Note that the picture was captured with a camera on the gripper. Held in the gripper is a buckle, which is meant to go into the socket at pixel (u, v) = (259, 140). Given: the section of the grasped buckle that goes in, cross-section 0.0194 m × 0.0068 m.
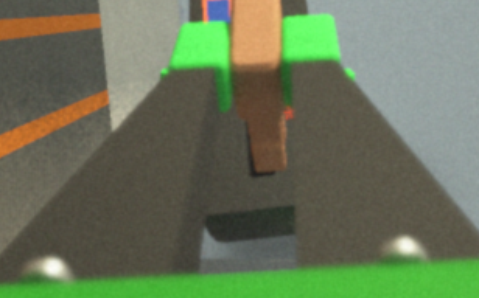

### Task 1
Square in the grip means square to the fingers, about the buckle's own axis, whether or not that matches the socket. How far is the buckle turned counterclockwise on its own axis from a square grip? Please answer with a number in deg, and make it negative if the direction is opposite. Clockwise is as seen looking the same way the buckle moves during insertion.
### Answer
0

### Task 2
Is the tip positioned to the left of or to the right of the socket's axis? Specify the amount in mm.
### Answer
3 mm right

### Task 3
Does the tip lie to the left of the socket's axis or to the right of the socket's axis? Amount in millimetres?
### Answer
3 mm right

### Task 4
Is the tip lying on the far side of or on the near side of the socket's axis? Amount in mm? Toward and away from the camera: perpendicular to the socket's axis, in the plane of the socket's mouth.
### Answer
13 mm to the near side

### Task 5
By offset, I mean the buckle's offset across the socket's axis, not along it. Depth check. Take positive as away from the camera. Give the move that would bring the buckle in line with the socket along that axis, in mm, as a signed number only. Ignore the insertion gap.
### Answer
+13

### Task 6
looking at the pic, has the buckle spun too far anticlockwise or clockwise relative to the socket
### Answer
clockwise

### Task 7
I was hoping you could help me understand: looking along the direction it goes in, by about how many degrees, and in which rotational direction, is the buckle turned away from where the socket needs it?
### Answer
3° clockwise

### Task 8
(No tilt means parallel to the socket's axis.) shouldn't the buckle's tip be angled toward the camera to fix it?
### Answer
no

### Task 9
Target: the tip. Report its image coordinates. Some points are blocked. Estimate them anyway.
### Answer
(270, 136)

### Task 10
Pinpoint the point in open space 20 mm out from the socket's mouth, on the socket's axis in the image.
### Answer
(253, 112)

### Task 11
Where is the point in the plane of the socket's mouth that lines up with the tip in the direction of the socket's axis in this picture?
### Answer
(279, 182)

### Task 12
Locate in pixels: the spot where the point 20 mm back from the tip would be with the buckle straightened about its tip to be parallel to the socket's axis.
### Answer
(264, 101)
